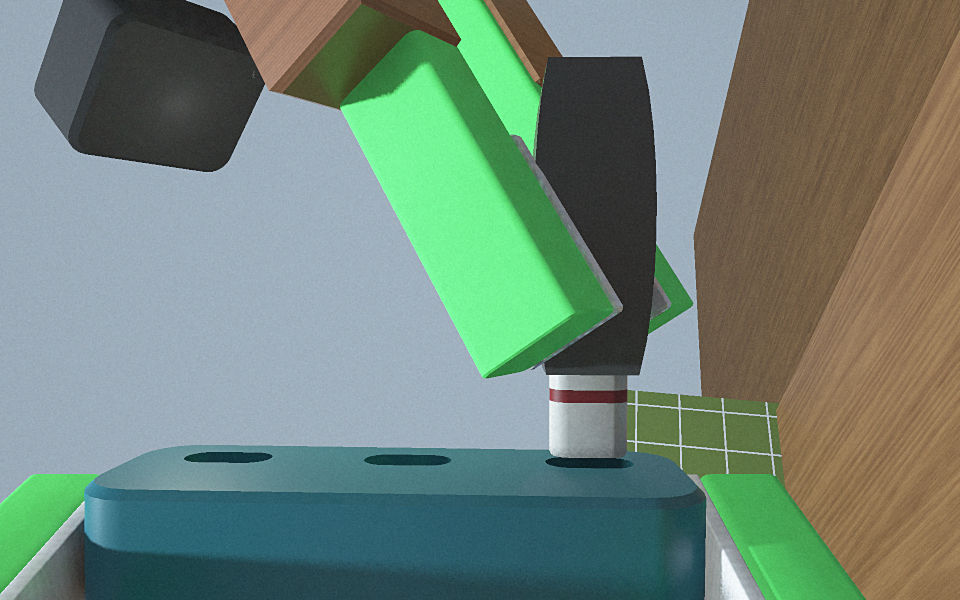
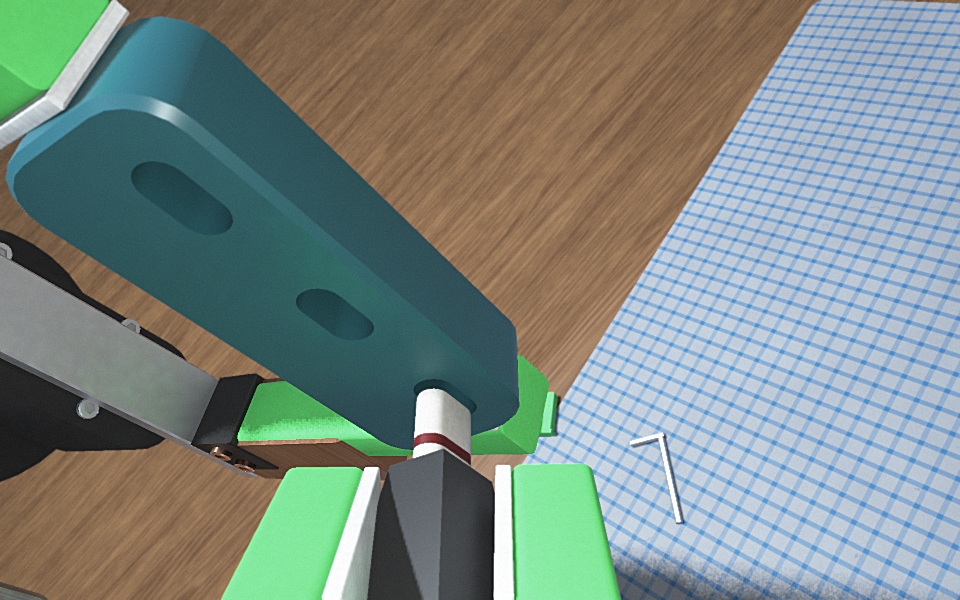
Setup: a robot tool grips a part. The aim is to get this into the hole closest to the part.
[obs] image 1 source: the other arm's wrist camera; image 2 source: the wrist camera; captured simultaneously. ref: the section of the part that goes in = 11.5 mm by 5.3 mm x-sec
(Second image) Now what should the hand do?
It's lined up and straight, so push it straight in.
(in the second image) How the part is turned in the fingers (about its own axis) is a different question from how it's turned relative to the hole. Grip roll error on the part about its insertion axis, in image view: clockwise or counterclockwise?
counterclockwise
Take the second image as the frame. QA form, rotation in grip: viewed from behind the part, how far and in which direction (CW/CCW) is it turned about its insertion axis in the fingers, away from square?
31° CCW
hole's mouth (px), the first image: (589, 462)
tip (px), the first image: (587, 454)
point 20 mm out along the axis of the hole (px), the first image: (591, 328)
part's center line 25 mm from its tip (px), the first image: (589, 286)
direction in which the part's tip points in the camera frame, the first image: [0.00, 1.00, 0.03]
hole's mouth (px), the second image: (445, 399)
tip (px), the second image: (444, 405)
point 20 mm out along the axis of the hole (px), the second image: (441, 513)
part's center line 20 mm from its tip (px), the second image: (440, 520)
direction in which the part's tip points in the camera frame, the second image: [0.01, -0.78, 0.63]
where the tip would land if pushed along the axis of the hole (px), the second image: (444, 398)
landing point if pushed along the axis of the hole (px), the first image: (587, 462)
